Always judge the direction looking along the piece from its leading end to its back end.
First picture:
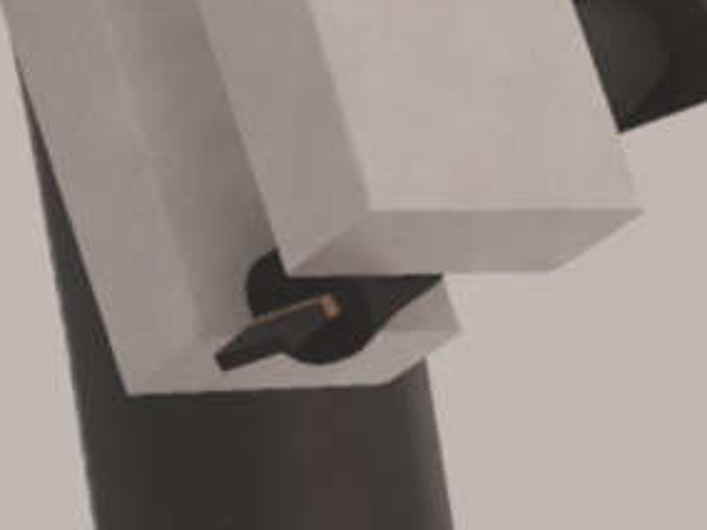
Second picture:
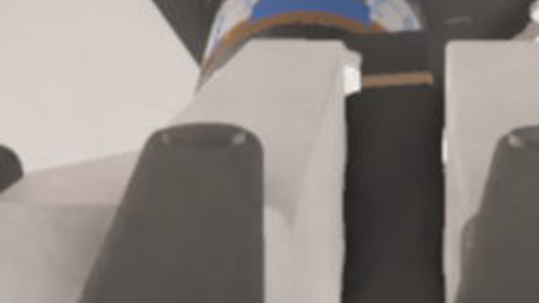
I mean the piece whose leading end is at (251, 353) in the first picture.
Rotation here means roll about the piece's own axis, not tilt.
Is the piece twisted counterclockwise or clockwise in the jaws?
Clockwise
